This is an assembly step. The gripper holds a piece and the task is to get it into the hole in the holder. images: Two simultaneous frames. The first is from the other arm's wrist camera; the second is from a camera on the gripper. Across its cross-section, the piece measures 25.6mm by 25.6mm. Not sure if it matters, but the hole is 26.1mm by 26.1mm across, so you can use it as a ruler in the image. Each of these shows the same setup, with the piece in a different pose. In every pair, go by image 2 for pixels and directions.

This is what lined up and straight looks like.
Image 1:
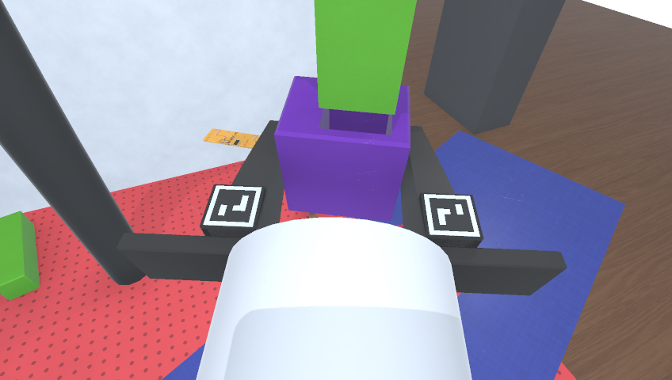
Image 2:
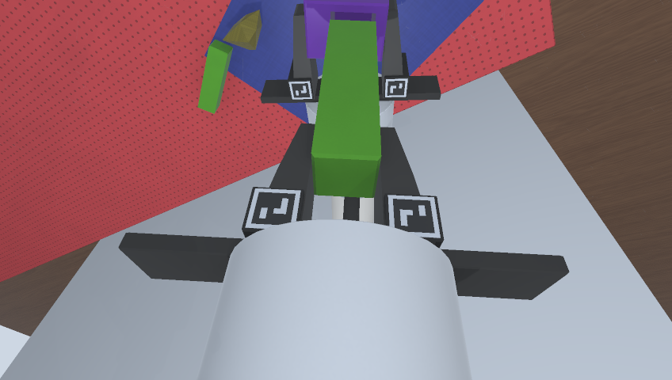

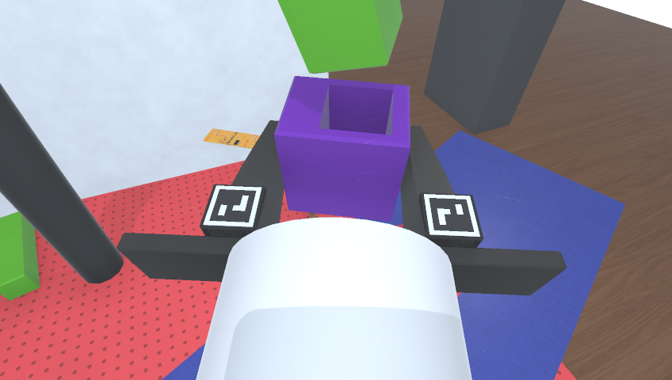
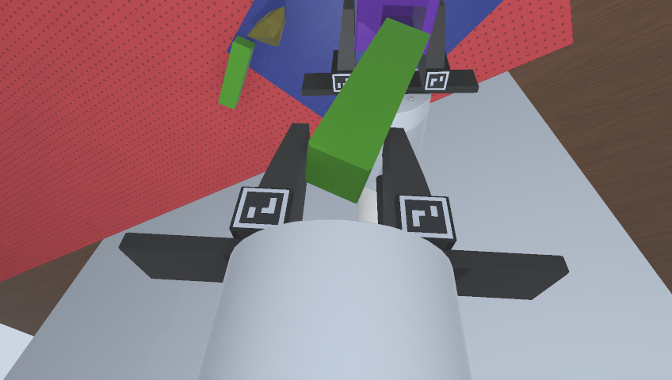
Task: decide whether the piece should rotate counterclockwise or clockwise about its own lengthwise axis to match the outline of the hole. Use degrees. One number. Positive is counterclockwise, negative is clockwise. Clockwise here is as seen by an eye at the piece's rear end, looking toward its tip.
10
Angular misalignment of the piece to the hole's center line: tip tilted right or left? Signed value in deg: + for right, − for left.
18
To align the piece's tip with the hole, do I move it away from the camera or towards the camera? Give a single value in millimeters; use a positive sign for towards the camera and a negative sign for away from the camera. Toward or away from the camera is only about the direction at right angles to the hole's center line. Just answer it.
-1.5
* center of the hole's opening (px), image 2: (401, 27)
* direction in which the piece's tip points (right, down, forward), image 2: [0.37, -0.73, 0.57]
